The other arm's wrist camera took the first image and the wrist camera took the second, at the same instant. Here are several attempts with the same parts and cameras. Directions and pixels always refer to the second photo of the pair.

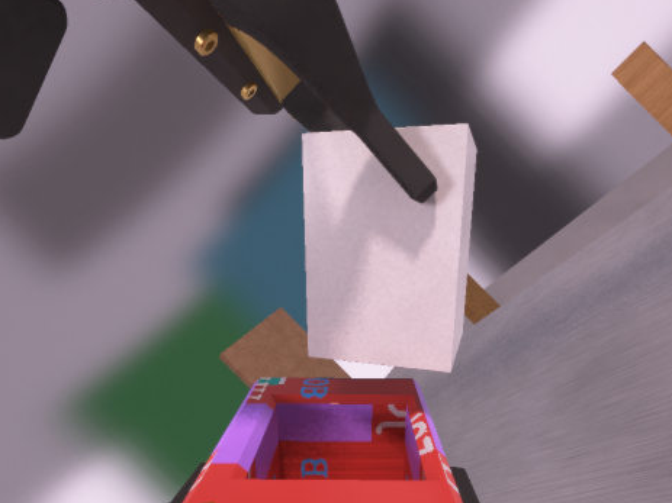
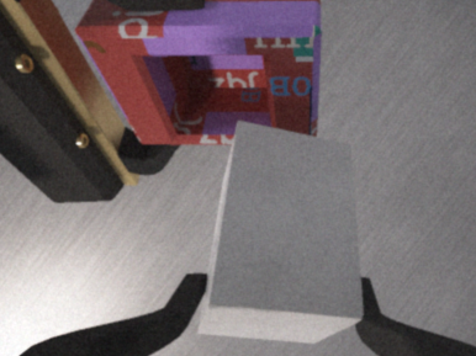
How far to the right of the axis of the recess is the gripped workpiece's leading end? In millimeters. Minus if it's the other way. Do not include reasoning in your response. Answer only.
24.5
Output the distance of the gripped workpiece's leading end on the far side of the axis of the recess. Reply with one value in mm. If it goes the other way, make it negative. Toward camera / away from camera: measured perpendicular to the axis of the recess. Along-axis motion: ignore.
8.9
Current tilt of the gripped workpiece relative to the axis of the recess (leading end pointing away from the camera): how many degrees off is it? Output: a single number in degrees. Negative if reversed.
0
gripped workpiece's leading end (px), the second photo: (281, 164)
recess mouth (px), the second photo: (213, 104)
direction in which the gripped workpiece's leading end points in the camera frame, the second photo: [0.03, -0.82, 0.57]

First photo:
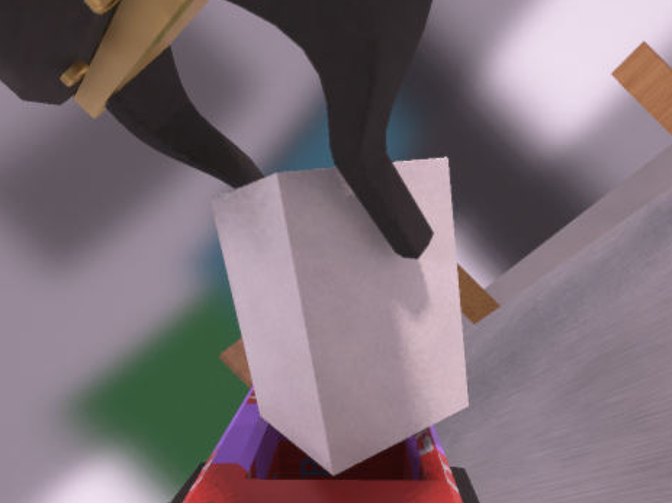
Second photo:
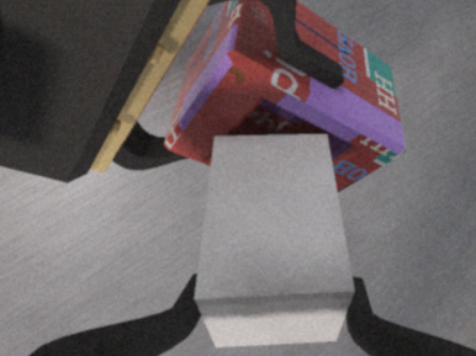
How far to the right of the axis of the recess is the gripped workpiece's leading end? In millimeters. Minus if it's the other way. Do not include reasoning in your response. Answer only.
-2.3
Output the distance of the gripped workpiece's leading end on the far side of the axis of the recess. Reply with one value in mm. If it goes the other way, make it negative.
4.0
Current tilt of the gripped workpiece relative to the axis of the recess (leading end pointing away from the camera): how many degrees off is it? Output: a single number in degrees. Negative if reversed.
7
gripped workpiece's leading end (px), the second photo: (272, 171)
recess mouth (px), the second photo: (279, 155)
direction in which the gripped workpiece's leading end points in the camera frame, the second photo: [-0.06, -0.75, 0.66]

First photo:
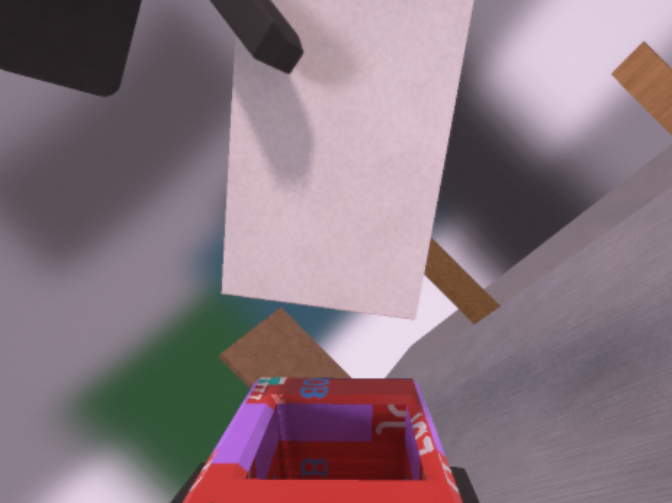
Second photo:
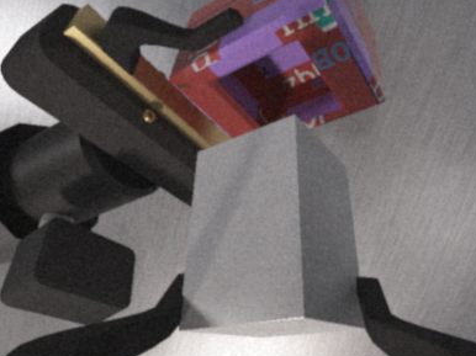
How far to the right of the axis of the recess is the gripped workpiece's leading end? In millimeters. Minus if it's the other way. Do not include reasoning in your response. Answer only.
0.2
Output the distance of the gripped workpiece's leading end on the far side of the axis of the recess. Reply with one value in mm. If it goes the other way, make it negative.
-3.4
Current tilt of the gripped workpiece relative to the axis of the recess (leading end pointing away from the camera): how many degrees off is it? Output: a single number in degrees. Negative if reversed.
-6
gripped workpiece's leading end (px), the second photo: (275, 159)
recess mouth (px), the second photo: (280, 97)
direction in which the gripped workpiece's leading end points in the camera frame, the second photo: [-0.03, -0.88, 0.48]

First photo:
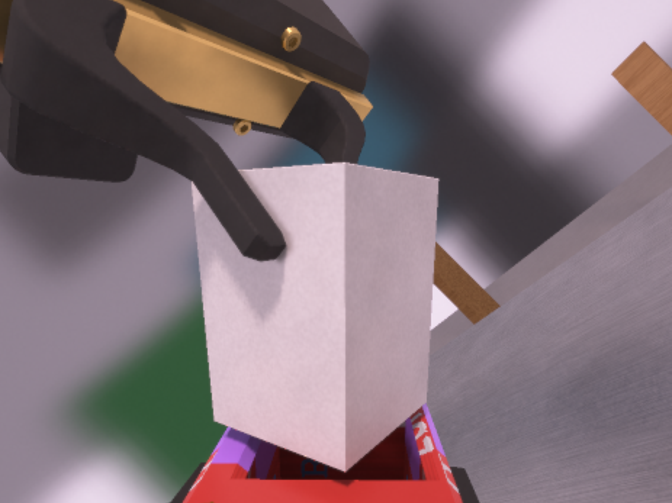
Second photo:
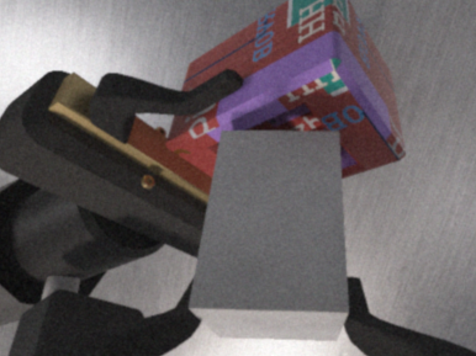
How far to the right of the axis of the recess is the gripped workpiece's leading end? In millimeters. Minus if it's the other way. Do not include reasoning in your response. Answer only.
-1.8
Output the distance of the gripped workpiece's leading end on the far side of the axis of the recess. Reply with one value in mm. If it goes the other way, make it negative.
-2.5
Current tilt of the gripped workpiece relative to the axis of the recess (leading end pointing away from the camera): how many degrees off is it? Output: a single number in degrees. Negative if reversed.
0
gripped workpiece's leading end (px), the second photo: (282, 164)
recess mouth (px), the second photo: (288, 158)
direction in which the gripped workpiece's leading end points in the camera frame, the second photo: [0.03, -0.82, 0.57]
